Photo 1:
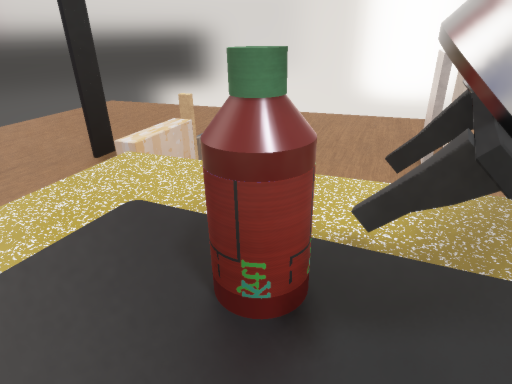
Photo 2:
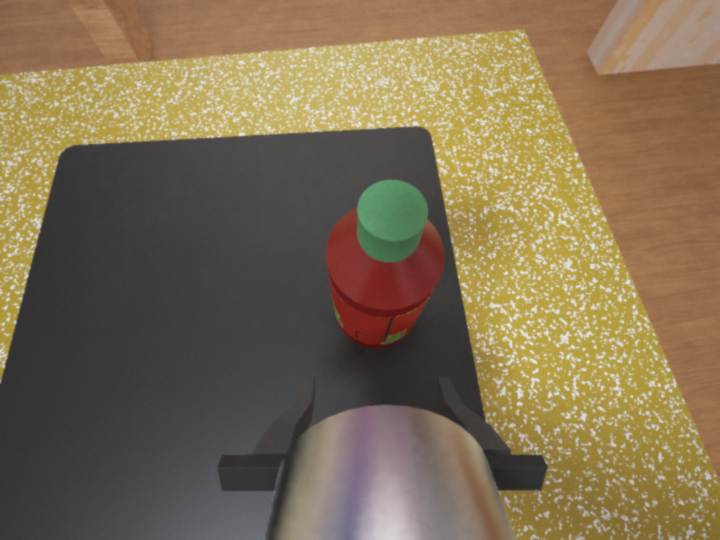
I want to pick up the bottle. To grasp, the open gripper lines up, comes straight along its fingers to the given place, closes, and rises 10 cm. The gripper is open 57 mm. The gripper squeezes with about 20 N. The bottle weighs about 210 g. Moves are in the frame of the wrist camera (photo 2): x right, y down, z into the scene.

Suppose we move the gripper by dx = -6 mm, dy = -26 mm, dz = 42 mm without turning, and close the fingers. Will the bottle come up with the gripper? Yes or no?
No

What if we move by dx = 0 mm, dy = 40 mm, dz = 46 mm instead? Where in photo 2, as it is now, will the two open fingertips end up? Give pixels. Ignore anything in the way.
[324, 430] and [421, 430]

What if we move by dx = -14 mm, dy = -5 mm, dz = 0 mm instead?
[285, 374] and [407, 374]
